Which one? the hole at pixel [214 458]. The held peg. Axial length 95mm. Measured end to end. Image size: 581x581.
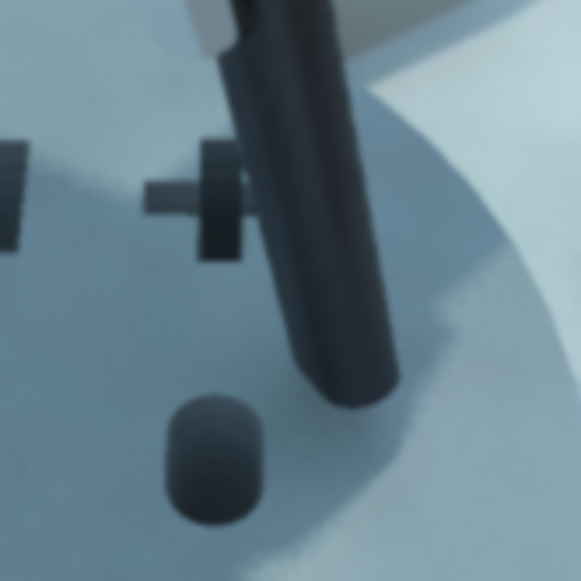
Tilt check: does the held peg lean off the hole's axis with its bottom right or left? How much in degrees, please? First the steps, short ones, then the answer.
Bottom at [345, 364]
30 mm back along its center line: [295, 135]
If it were straight, that would be at [375, 185]
The difference has a component of 82.6 px left
At about 11.08 px/mm, that's 82.6 / 11.08 = 7.5 mm
Its top leans asin(7.5 / 30) = 14° that way, so its bottom points right
=> 14 deg right
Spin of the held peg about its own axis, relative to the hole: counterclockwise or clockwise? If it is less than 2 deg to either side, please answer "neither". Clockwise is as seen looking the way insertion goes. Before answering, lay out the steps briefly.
Across its bottom, its midline runs from [310, 383] to [380, 345]
Matched to the hole, that would run from [305, 369] to [386, 359]
So it's rolled about 29° counterclockwise
=> Counterclockwise
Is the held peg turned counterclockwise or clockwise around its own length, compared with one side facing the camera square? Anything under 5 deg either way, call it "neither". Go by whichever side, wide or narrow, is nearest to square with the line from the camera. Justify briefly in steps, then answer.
Across its bottom, its midline runs from [310, 383] to [380, 345]
Square to the camera, that would run from [305, 373] to [386, 355]
So it's rolled about 22° counterclockwise
=> Counterclockwise
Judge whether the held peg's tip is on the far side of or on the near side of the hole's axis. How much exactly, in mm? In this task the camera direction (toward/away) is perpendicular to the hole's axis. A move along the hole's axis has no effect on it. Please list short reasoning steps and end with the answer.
Bottom at [345, 364], hole at [214, 458]
Gap along the axis ≈ 6.4 mm
Pushed straight in, it lands at [340, 394]
Its miss has a component of 74.9 px to the far side
Scale that way ≈ 7.85 px/mm
Offset = 74.9 / 7.85 = 9.5 mm
=> 9.5 mm to the far side
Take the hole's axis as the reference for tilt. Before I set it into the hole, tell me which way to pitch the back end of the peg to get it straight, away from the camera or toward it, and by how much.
Toward the camera by 13°
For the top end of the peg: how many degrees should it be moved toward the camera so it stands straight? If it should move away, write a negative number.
+13°
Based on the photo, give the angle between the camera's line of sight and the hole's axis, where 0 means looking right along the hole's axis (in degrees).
28
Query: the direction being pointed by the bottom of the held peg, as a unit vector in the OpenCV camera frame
[0.23, 0.66, 0.71]
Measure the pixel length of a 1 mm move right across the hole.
9.1
